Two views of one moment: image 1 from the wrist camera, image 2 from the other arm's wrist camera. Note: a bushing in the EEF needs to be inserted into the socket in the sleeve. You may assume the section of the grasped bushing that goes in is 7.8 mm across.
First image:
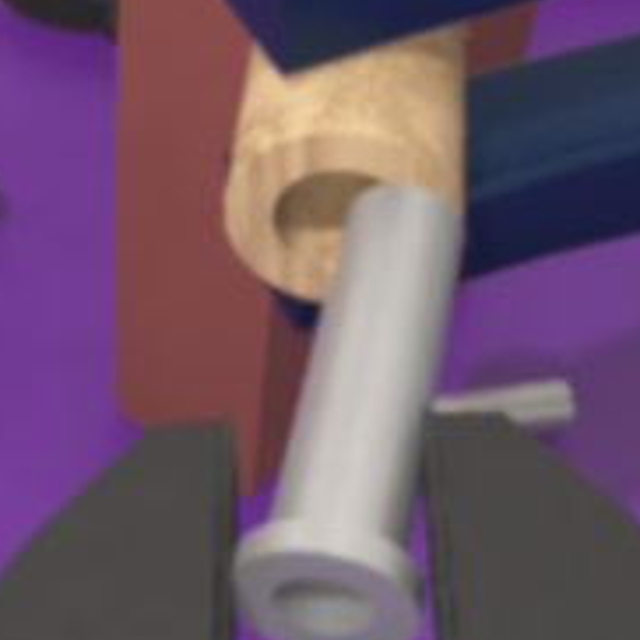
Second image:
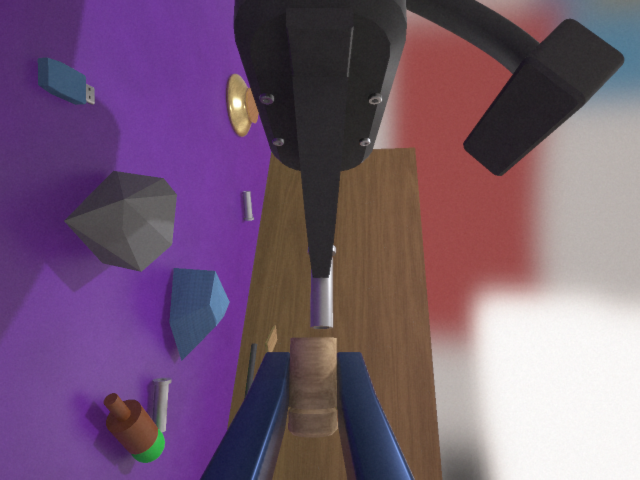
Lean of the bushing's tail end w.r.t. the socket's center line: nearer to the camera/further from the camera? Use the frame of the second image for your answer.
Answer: further
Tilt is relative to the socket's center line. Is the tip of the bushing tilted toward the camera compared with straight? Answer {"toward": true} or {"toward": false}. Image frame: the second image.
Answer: {"toward": true}
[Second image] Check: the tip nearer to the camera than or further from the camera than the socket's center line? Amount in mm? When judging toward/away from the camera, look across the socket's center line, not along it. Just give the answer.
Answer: nearer, 4.4 mm
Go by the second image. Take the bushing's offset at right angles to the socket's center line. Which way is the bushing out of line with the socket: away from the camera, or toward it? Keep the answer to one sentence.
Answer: It is out of line toward the camera.
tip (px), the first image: (405, 228)
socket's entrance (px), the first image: (342, 222)
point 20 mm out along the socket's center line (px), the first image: (318, 456)
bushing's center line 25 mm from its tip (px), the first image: (336, 543)
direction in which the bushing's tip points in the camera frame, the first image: [0.19, -0.70, 0.69]
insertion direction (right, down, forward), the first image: [0.08, -0.71, 0.70]
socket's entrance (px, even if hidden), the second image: (313, 338)
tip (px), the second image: (321, 327)
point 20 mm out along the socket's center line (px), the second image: (313, 281)
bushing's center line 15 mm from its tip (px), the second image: (321, 285)
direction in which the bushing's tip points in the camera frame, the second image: [0.00, 0.92, -0.40]
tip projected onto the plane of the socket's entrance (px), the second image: (321, 337)
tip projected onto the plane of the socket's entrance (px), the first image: (407, 193)
